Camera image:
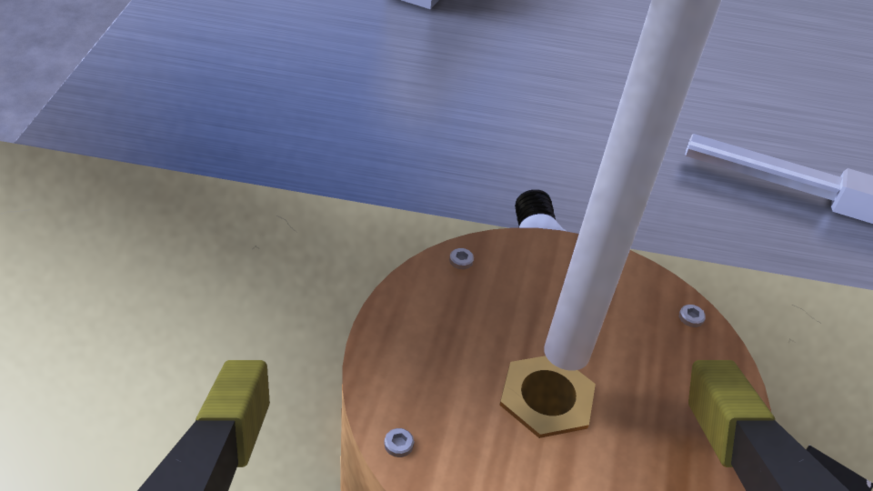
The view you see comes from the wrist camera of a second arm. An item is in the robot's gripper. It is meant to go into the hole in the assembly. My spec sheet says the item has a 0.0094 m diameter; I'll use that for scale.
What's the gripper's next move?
Swing the item's tail end 3 deg to the near side, pivoting on its tip. Move the item 1.2 mm left. Then guide it straight in.
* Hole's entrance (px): (548, 392)
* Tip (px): (566, 352)
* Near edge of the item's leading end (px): (561, 368)
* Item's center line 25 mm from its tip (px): (597, 262)
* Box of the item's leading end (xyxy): [544, 335, 589, 370]
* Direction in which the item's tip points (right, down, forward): [-0.12, 0.74, 0.66]
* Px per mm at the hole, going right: 4.7
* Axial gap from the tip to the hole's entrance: 14.7 mm
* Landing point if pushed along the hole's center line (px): (553, 394)
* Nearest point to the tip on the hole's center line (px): (561, 349)
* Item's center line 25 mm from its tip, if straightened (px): (593, 267)
